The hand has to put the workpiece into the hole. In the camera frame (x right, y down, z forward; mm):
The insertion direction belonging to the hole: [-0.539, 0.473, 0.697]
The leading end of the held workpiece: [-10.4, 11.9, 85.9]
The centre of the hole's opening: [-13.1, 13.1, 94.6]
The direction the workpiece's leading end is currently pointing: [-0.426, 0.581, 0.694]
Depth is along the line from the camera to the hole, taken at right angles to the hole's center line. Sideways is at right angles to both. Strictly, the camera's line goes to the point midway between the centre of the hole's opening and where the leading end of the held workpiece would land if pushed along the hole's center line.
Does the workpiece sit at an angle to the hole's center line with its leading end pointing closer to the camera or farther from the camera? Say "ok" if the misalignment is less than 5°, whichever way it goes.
ok
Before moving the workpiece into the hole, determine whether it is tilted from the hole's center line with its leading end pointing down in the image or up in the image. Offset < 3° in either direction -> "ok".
down
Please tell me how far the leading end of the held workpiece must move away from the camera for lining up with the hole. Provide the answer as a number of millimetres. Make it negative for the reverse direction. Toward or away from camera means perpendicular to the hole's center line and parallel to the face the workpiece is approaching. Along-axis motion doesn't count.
4
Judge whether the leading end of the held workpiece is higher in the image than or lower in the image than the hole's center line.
lower
